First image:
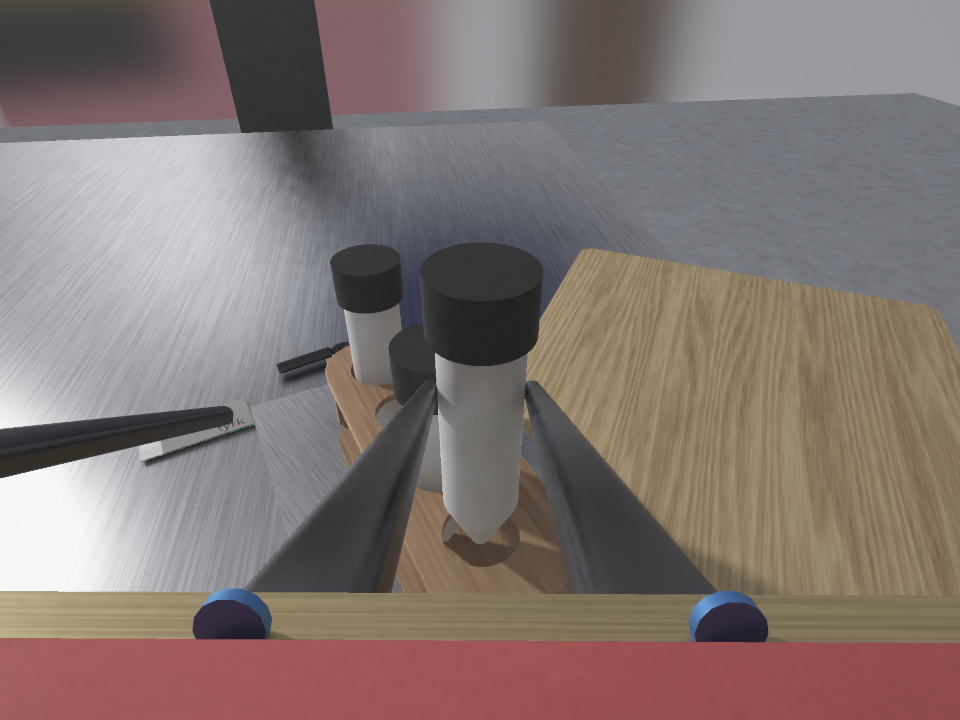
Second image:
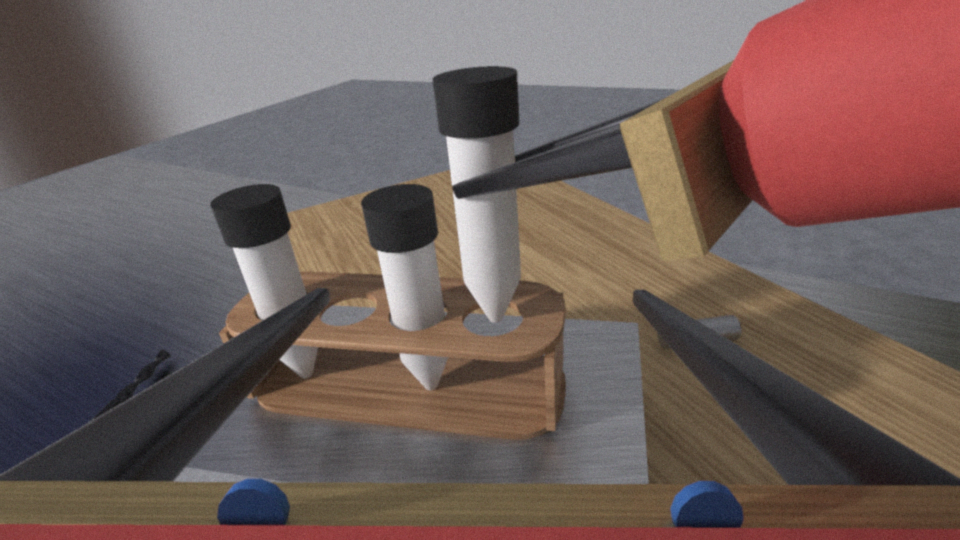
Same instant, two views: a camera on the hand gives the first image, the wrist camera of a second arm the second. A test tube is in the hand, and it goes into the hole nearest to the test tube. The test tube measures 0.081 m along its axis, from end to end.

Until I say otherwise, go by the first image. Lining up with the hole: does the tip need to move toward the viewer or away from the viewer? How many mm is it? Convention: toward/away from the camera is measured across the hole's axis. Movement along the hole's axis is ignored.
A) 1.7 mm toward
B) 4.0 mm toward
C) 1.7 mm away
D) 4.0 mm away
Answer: C
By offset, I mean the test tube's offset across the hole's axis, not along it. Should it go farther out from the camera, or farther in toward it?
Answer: Farther out from the camera, 1.7 mm.
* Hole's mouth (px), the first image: (481, 531)
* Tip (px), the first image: (480, 536)
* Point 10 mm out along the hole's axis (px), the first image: (481, 508)
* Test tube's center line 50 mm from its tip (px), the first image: (481, 396)
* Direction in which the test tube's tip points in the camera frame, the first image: [0.00, 0.80, 0.60]
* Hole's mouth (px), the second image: (492, 317)
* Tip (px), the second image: (495, 318)
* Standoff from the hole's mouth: 0.1 mm
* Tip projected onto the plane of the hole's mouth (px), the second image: (496, 318)
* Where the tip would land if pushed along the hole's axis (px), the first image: (480, 537)
